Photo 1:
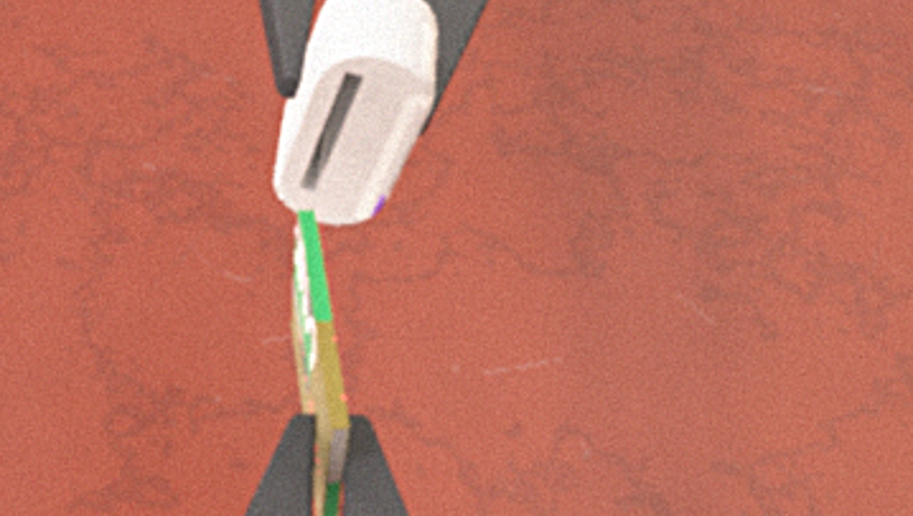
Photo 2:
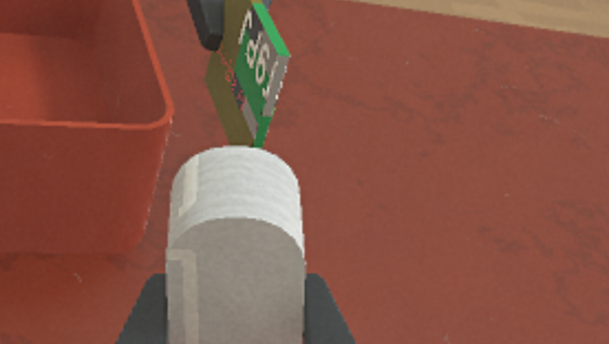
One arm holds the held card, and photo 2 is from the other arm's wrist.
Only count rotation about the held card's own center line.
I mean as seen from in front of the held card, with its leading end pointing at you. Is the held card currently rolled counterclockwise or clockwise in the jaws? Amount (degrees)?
Counterclockwise, 2.2°
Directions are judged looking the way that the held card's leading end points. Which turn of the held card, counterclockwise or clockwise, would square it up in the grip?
Counterclockwise
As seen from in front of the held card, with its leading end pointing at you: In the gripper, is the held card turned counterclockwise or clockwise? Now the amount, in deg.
Counterclockwise, 2.2°
